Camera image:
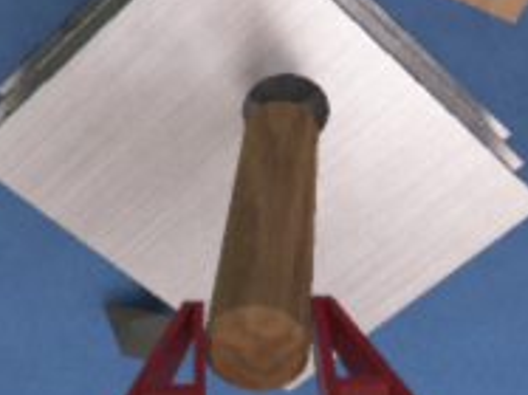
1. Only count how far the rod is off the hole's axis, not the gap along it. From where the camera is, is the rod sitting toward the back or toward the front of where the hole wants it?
front

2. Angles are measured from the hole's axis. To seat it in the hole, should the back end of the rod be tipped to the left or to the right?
right

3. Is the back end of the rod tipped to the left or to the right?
left

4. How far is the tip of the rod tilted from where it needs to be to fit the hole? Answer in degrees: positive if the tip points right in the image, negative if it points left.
+6.0°

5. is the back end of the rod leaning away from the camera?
no

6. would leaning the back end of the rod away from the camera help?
yes

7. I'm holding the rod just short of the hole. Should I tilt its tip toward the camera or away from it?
Toward the camera.

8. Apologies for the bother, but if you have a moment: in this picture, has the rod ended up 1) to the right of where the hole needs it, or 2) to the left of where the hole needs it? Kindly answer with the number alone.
2
